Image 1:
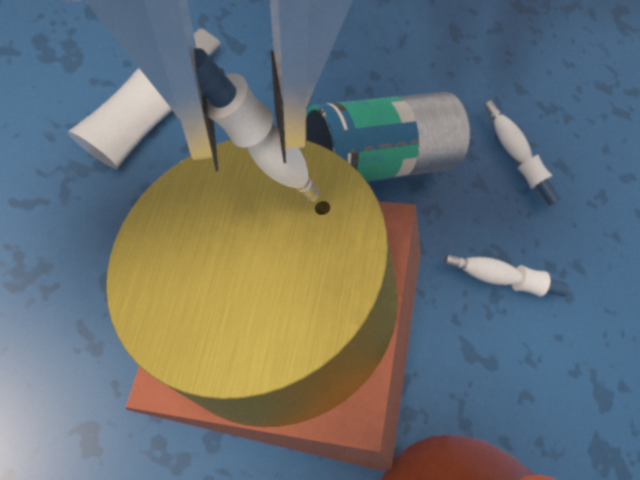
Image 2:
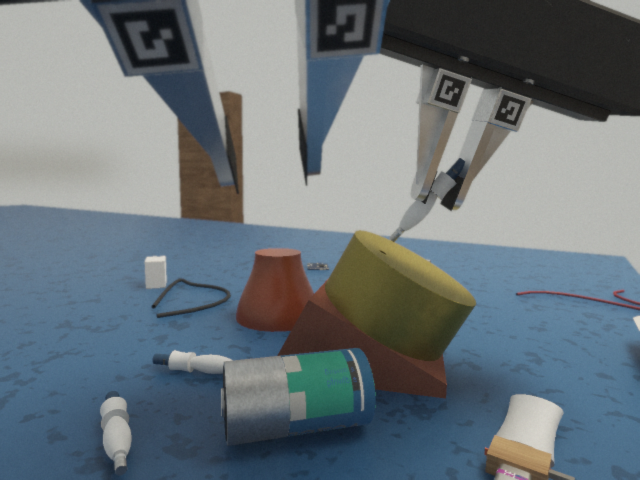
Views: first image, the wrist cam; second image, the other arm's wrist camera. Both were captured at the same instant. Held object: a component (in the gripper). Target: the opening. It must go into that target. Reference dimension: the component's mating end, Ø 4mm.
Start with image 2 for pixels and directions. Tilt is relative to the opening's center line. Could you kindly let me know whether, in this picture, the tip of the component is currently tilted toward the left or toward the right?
The tip is tilted toward the left.

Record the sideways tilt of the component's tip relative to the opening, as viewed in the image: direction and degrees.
Left, 12°

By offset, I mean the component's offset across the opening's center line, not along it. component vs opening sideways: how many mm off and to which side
0.8 mm, right

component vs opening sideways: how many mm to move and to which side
0.8 mm, left

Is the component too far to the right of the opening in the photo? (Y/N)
Y

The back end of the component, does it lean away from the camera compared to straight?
Yes

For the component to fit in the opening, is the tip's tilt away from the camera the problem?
No

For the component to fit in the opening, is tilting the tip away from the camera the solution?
Yes

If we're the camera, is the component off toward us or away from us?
away from us

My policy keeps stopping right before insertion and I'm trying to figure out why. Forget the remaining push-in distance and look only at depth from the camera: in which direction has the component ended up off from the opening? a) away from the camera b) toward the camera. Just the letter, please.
a

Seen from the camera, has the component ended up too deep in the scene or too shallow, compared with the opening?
Too deep
